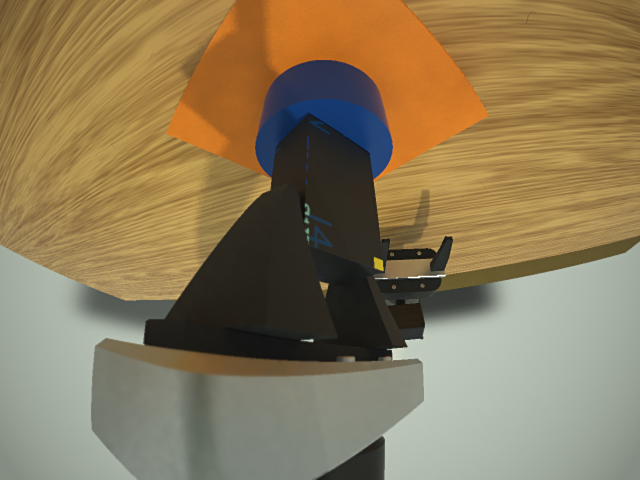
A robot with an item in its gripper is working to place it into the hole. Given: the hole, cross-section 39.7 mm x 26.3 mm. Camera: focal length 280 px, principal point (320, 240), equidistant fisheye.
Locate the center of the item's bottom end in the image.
(323, 149)
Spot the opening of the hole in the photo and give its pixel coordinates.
(324, 148)
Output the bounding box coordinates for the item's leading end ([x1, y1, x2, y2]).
[275, 113, 369, 177]
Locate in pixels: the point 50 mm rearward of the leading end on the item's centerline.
(324, 241)
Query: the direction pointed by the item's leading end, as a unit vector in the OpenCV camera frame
[0.00, -0.90, 0.44]
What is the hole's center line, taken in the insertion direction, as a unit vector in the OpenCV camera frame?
[0.00, -0.90, 0.43]
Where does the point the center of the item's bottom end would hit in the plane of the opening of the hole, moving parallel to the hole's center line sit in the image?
(323, 146)
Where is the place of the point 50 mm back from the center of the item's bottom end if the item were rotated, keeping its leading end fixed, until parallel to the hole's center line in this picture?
(324, 242)
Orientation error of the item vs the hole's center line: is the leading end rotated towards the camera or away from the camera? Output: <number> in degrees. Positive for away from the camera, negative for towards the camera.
0
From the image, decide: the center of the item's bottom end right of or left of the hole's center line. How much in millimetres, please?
0 mm
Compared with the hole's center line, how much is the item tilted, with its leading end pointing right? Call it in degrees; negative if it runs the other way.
0
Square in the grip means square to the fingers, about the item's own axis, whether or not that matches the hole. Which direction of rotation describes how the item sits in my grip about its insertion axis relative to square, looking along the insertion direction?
Counterclockwise
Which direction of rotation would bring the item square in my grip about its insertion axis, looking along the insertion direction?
Clockwise
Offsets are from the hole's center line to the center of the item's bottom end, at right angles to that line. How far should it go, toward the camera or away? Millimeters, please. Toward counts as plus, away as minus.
-2 mm
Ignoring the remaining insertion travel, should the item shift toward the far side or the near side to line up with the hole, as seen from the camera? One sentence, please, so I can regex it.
It should shift toward the far side.
